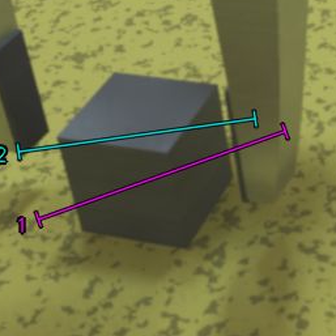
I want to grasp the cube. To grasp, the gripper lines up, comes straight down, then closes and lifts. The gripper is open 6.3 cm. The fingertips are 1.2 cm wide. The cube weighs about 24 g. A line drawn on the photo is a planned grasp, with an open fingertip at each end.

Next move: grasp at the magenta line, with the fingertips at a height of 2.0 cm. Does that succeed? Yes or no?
No
